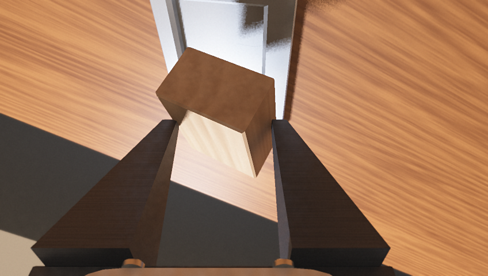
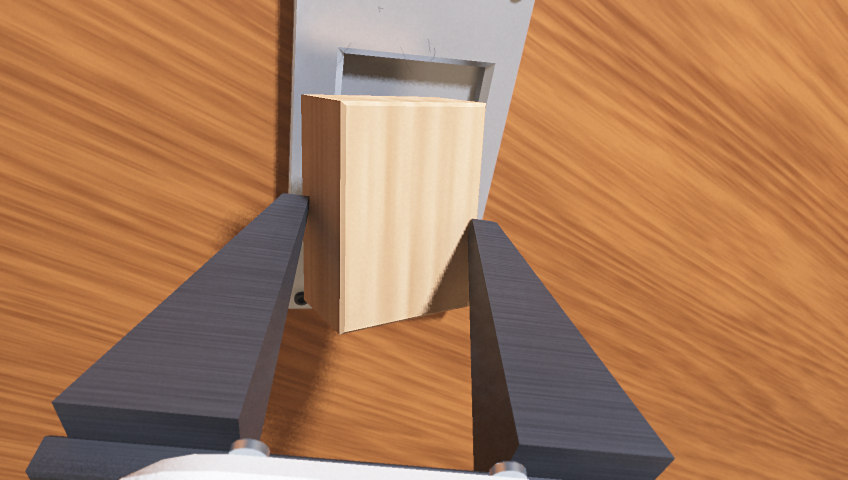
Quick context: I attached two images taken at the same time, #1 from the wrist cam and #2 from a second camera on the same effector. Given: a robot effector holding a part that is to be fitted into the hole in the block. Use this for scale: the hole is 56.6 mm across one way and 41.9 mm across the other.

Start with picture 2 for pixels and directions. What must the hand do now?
Swing the part's rear end 23 degrees left and 7 degrees away from the camera, pivoting on its leading end. Move the part 14.0 mm right and 5.5 mm away from the camera. Then slide it straight in.
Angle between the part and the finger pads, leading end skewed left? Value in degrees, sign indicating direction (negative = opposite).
28
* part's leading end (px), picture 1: (238, 97)
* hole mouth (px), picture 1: (220, 58)
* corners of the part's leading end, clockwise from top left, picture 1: (191, 47), (273, 78), (276, 136), (215, 110)
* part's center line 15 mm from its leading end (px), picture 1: (222, 124)
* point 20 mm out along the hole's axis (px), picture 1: (210, 85)
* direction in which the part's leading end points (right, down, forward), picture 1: [0.47, -0.82, 0.31]
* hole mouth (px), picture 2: (405, 154)
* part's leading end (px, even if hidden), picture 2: (368, 196)
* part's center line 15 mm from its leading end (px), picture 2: (396, 209)
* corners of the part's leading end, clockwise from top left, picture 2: (303, 97), (429, 100), (420, 275), (306, 295)
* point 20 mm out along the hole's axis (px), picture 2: (418, 183)
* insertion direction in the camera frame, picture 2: [-0.21, -0.54, 0.81]
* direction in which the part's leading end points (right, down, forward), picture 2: [-0.53, -0.27, 0.80]
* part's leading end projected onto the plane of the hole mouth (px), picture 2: (356, 154)
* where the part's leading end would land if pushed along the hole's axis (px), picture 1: (249, 60)
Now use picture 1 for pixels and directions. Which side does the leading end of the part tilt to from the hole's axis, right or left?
right
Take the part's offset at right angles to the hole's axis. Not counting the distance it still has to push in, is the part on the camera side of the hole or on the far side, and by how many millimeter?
On the camera side, 5.4 mm.
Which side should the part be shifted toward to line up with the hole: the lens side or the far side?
the far side
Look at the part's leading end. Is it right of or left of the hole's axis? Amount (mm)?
right, 14.0 mm
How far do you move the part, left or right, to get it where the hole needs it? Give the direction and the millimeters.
14.0 mm left
